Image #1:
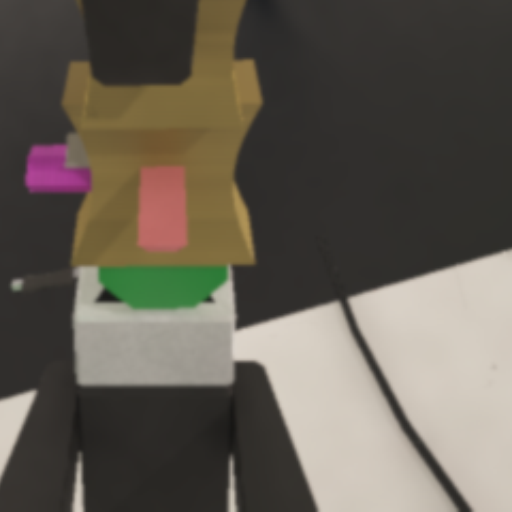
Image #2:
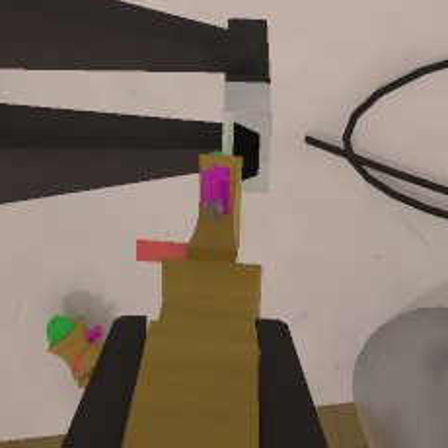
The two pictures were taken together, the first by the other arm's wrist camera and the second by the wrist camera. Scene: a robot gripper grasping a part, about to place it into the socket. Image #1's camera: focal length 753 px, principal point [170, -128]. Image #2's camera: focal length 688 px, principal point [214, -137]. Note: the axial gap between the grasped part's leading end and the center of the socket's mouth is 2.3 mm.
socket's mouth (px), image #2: [246, 154]
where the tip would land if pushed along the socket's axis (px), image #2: [223, 157]
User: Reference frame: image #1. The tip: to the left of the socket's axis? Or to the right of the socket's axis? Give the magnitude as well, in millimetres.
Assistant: 1 mm right
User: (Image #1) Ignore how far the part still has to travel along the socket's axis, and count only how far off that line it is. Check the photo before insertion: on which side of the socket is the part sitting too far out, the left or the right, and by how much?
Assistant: The right, 1 mm
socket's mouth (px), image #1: [155, 285]
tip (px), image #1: [163, 299]
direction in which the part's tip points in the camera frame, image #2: [0.08, -0.28, 0.96]
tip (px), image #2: [223, 166]
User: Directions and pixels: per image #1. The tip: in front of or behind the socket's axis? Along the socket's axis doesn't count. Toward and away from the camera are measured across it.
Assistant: in front
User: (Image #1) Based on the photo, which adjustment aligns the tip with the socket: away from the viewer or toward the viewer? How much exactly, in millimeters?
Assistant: 4 mm away
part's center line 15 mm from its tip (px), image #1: [162, 192]
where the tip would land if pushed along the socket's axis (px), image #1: [163, 316]
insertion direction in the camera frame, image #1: [0.00, 0.96, 0.29]
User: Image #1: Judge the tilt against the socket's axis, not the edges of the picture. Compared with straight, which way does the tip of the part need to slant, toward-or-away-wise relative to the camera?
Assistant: Toward the camera
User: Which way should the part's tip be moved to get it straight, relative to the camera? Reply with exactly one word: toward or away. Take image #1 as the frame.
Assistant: toward
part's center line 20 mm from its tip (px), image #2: [215, 252]
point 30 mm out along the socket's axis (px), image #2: [245, 291]
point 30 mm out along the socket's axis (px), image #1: [153, 63]
